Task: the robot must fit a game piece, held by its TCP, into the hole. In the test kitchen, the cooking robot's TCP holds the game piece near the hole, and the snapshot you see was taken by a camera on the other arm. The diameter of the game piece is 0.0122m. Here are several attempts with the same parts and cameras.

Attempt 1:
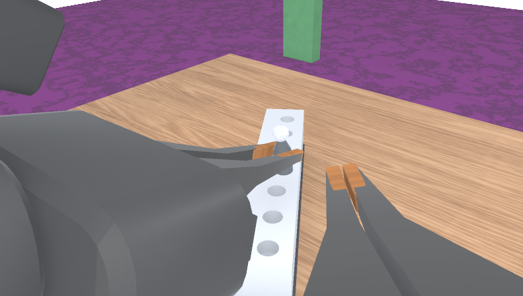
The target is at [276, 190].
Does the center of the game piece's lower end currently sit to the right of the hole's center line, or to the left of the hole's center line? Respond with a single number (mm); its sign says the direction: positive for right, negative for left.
5
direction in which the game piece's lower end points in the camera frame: [0.10, 0.86, 0.49]

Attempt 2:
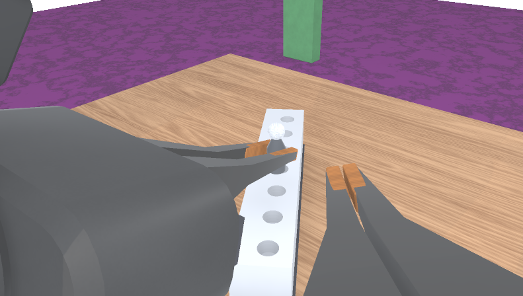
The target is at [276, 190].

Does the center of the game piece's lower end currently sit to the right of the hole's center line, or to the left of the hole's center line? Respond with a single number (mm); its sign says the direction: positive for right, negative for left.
0
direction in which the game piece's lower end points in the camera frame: [0.01, 0.85, 0.52]

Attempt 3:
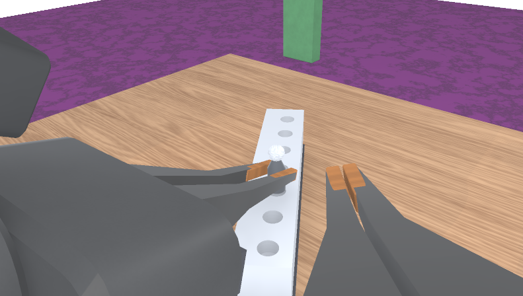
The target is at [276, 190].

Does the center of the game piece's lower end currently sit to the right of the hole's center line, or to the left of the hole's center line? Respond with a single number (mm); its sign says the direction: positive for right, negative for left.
0
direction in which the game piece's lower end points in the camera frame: [0.01, 0.86, 0.52]

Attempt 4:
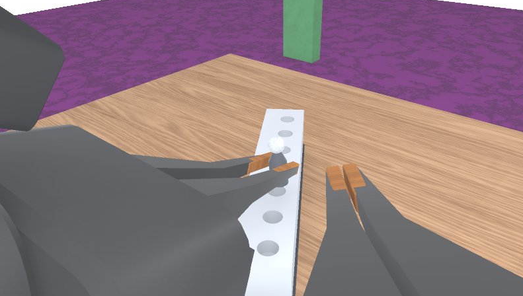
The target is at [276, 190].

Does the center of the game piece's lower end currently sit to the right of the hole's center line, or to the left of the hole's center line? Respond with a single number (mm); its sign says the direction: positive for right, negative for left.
2
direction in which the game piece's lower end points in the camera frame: [0.09, 0.88, 0.46]

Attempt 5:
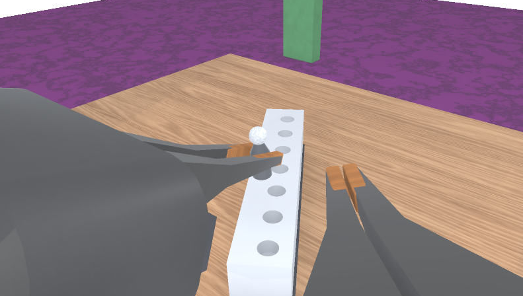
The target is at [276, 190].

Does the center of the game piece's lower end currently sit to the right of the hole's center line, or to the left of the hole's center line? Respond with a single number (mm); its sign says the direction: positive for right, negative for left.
-9
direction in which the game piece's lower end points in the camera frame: [0.08, 0.83, 0.55]

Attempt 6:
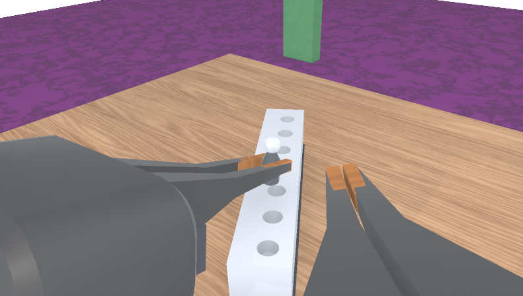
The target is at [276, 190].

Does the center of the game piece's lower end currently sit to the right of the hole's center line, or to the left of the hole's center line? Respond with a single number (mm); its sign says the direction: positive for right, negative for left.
-4
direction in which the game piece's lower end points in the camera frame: [-0.04, 0.83, 0.56]

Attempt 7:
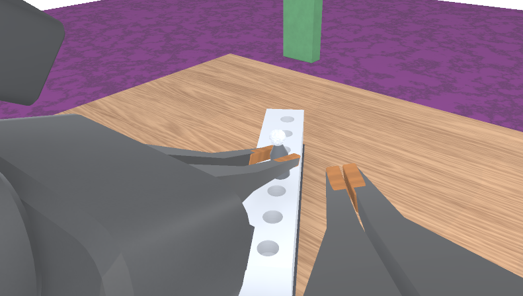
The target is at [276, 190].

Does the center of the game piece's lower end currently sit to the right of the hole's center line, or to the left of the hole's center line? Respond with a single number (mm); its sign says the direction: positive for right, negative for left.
3
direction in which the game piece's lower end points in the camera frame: [0.10, 0.87, 0.48]
